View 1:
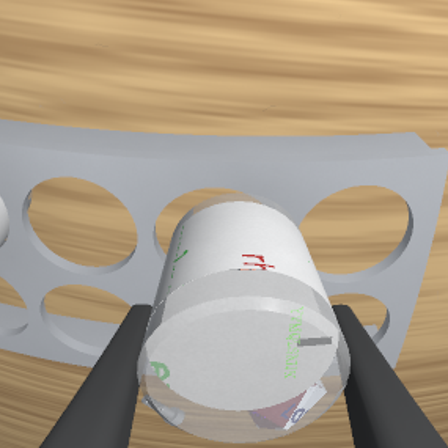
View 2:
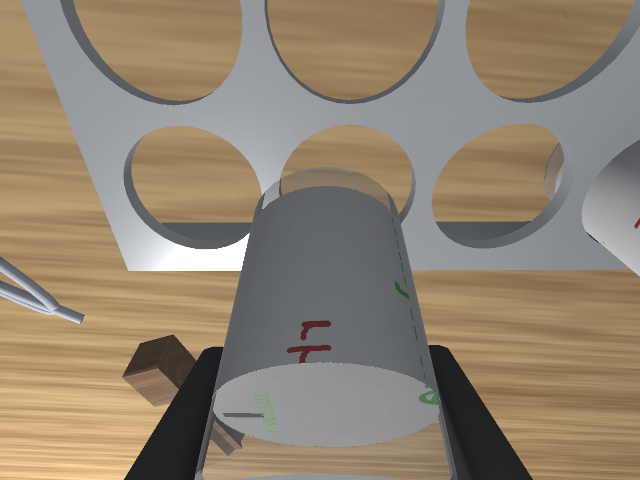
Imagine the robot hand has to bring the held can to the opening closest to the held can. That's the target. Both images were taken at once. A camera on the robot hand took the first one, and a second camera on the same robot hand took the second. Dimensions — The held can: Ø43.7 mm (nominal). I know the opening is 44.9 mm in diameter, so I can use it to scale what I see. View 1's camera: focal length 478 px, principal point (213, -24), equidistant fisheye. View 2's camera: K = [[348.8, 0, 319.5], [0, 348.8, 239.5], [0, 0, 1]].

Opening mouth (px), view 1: (216, 240)
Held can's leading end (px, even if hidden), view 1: (236, 250)
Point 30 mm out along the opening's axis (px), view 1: (213, 293)
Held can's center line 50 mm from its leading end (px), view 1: (241, 334)
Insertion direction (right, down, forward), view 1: [0.03, -0.06, 1.00]
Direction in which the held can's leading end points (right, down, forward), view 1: [0.02, 0.13, 0.99]
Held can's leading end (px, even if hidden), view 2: (325, 224)
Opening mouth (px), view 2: (347, 193)
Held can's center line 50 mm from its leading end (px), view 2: (325, 387)
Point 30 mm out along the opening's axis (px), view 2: (354, 245)
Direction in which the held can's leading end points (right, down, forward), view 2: [0.01, -0.70, 0.71]
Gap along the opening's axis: 12.2 mm
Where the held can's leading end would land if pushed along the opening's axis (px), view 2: (325, 205)
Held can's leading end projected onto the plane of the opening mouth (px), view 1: (236, 231)

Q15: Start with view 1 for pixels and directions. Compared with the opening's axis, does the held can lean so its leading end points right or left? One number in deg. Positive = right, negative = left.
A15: -1

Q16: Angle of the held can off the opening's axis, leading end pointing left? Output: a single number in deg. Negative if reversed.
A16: 1

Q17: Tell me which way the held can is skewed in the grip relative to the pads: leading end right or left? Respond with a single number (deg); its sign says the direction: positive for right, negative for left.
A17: -1

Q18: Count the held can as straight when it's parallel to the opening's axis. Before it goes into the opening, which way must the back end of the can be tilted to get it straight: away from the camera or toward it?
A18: The back end must be tilted 11° away from the camera.

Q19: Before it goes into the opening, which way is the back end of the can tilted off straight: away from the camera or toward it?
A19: The back end is tilted 11° toward the camera.

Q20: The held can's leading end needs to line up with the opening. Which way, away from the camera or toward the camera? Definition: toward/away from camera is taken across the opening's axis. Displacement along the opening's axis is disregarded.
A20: Away

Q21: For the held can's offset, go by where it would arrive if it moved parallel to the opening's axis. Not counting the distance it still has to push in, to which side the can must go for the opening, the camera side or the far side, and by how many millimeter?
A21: To the far side, 4.3 mm.

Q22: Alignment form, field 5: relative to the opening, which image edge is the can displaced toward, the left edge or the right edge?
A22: Right edge
